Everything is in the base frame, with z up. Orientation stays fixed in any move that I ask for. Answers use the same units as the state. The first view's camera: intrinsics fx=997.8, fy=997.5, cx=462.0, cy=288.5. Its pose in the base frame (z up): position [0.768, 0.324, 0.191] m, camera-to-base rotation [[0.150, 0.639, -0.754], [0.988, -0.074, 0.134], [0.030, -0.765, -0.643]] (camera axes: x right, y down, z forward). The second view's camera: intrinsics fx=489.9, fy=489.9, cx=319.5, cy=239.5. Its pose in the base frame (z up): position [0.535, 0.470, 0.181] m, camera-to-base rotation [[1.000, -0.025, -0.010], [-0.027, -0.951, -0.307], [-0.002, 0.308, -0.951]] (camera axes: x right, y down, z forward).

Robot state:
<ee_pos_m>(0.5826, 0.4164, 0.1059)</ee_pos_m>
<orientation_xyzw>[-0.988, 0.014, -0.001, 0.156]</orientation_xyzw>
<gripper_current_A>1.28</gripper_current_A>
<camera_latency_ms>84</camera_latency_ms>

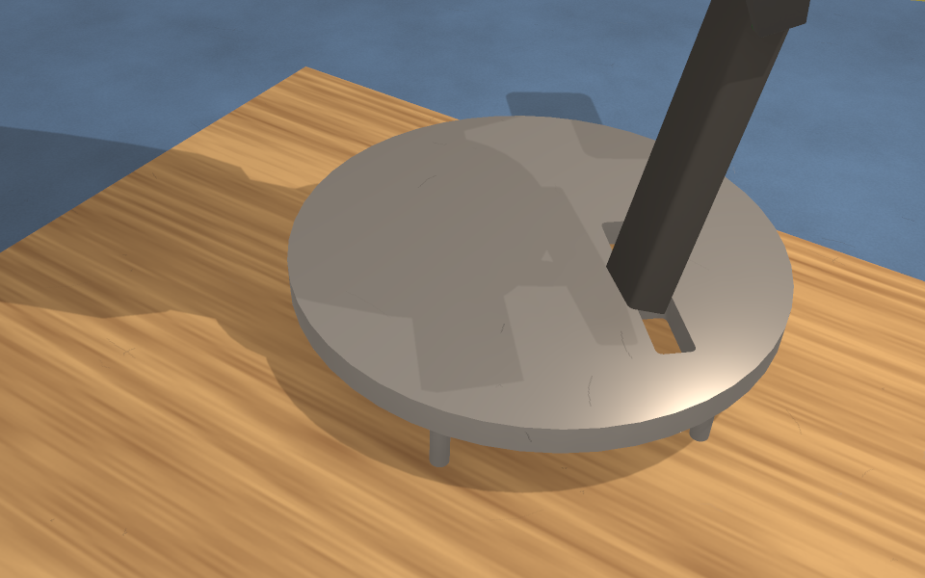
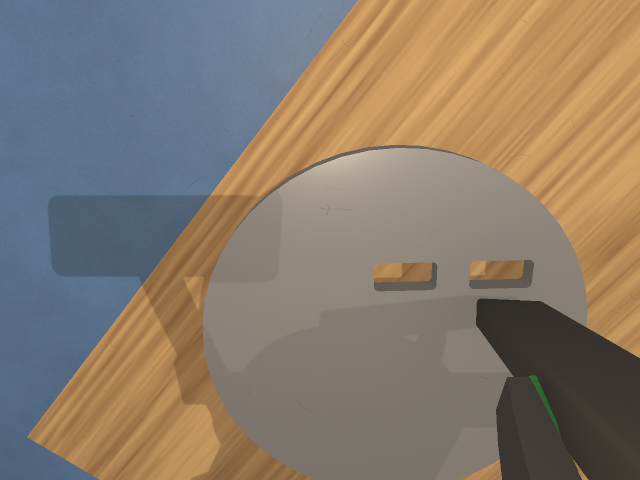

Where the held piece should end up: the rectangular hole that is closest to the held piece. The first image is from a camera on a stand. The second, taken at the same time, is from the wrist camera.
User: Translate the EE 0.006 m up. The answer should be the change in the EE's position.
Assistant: (0.0000, 0.0000, 0.0060)
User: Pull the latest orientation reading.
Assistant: [-0.988, 0.014, -0.001, 0.156]
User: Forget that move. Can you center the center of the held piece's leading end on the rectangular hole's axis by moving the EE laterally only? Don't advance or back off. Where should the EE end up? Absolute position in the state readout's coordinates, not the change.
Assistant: (0.5831, 0.4255, 0.1059)
